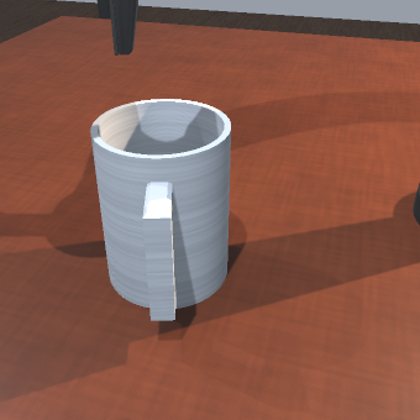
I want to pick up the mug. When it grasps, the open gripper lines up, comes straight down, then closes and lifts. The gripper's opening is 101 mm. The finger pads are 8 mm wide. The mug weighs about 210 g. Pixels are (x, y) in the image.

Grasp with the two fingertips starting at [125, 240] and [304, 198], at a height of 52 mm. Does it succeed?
Yes
